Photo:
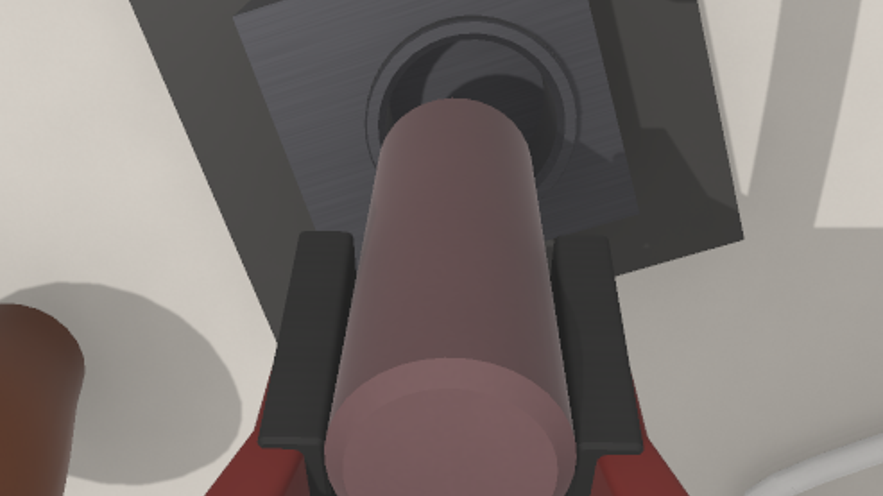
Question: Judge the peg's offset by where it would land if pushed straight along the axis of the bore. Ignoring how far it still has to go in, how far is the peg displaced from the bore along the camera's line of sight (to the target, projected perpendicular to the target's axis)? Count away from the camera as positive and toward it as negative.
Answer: +4.7 mm

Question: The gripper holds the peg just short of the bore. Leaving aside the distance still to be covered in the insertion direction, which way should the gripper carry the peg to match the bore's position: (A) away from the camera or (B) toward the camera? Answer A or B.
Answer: B

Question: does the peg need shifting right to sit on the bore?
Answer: yes

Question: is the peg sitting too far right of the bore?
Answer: no

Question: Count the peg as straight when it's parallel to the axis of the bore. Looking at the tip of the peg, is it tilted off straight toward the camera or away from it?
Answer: Toward

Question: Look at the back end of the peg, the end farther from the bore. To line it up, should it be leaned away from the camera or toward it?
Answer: Toward it

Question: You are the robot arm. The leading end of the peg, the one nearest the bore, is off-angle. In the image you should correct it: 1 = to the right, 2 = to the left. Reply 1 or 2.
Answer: 2
